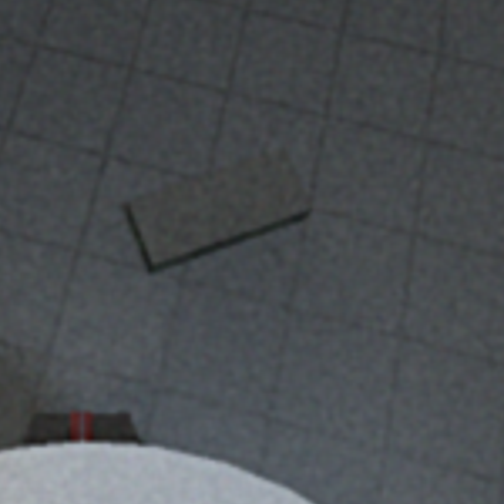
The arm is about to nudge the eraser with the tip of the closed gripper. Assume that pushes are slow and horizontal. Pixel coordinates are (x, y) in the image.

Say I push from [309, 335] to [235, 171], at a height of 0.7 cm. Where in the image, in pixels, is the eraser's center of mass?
[218, 210]

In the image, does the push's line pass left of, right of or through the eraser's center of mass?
Right of it

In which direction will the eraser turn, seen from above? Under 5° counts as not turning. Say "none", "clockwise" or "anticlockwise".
anticlockwise
